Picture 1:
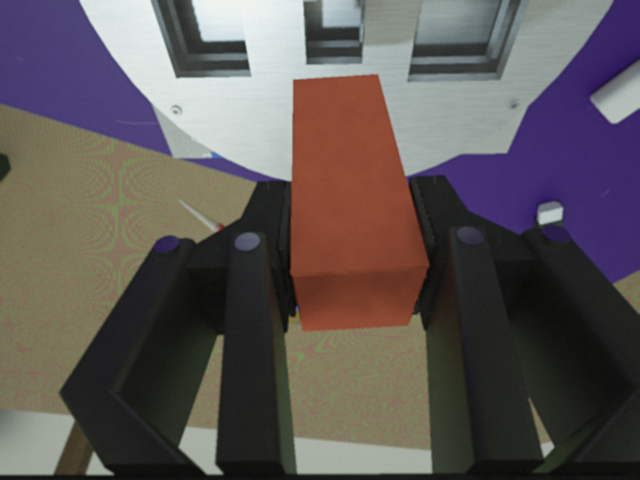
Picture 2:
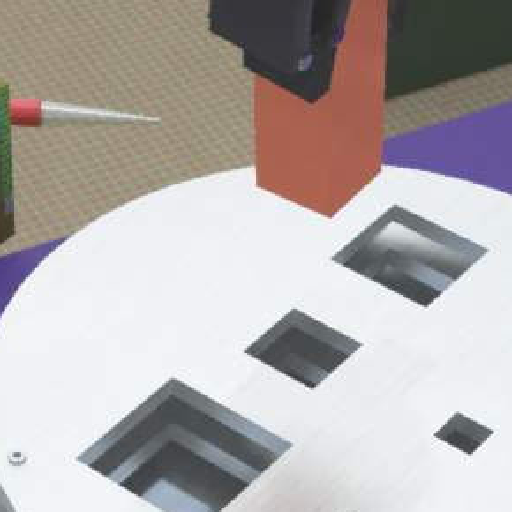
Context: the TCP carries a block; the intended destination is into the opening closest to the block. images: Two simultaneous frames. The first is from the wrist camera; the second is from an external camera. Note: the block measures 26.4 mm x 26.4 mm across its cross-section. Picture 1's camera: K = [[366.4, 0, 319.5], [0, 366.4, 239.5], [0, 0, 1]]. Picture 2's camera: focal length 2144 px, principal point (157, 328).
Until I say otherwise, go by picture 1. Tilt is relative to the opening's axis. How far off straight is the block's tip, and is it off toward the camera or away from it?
2°, toward the camera
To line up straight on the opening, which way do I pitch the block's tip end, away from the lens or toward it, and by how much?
Away from the lens, 2°
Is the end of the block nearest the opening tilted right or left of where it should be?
left
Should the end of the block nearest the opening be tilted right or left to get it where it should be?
right
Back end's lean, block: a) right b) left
a
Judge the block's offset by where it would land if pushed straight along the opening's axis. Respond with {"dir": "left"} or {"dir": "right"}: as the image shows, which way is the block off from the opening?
{"dir": "left"}
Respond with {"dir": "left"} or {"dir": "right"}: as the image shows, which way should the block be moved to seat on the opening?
{"dir": "right"}
